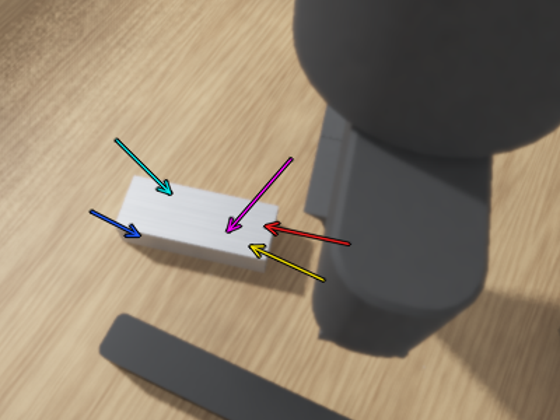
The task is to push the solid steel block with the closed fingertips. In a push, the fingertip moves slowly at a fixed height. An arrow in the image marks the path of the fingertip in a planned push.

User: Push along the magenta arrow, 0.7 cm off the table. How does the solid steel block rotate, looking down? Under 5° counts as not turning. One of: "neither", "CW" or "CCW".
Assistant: CW
